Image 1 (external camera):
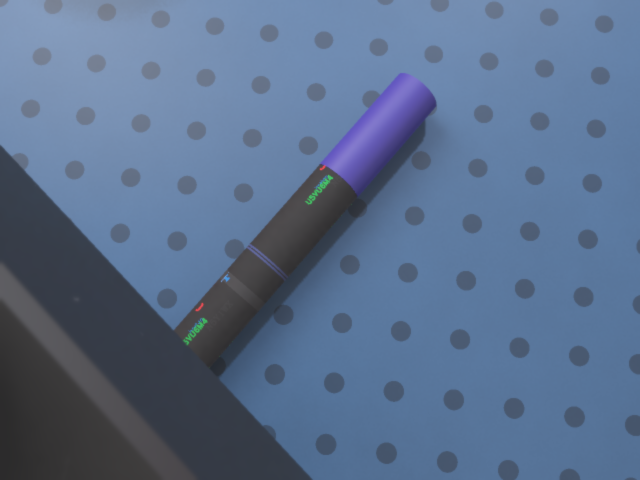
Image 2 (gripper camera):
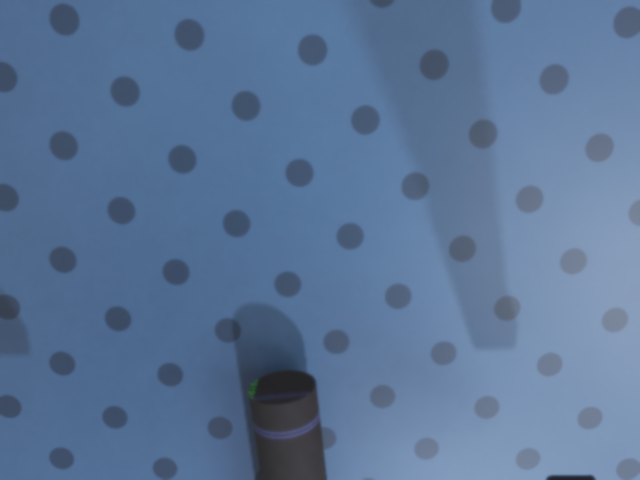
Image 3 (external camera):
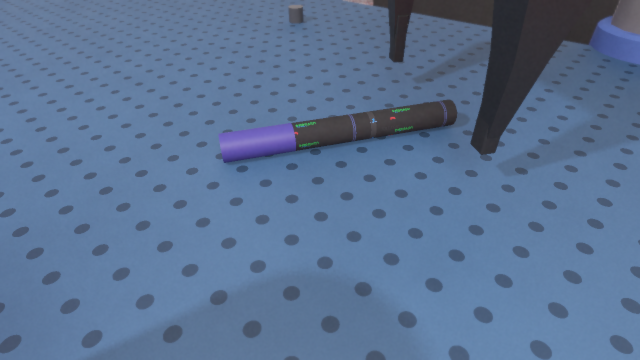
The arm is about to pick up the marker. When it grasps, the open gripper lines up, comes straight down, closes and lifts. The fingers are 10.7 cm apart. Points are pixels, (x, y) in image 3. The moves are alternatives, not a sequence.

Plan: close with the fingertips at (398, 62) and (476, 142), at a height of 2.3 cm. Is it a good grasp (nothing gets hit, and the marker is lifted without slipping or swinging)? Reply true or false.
false

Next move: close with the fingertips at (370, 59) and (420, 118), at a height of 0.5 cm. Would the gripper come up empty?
Yes.

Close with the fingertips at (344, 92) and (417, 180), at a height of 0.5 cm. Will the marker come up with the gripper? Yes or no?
Yes
